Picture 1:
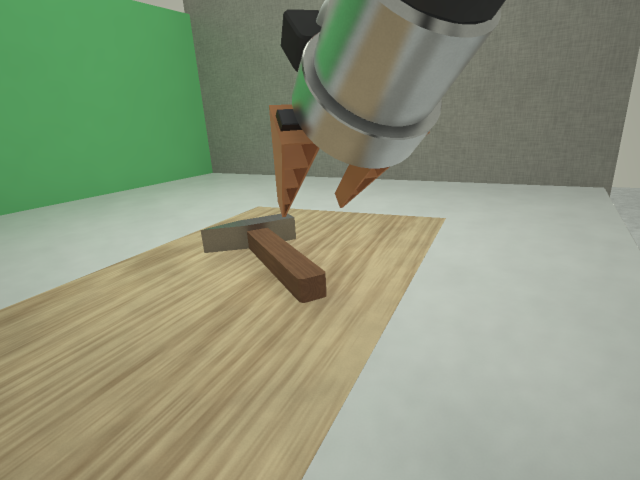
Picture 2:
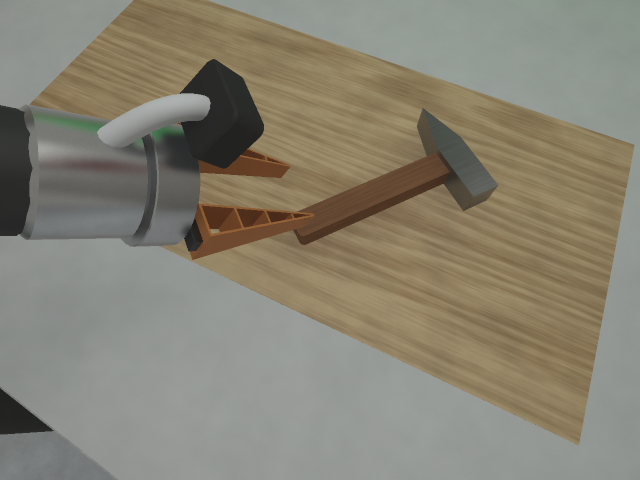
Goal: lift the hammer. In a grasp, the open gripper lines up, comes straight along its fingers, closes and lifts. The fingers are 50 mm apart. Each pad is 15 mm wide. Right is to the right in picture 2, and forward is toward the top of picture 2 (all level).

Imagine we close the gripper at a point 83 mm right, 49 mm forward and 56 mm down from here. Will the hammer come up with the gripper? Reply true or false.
false
